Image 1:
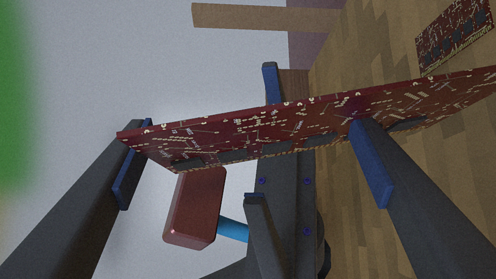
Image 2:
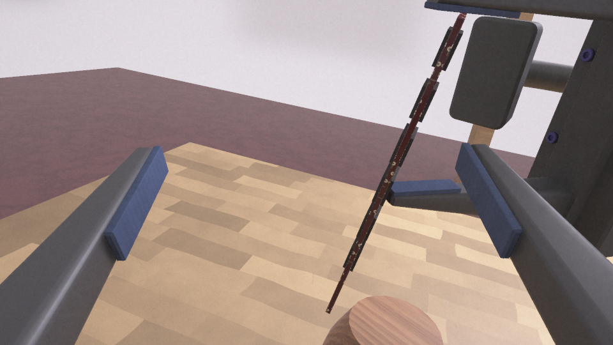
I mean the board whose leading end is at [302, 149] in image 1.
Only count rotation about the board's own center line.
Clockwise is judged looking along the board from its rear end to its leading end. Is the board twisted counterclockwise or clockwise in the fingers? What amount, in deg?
10 deg counterclockwise
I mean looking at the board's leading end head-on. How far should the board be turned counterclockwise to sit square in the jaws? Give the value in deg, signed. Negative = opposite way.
10
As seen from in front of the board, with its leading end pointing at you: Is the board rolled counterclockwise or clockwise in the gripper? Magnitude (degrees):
10 deg clockwise
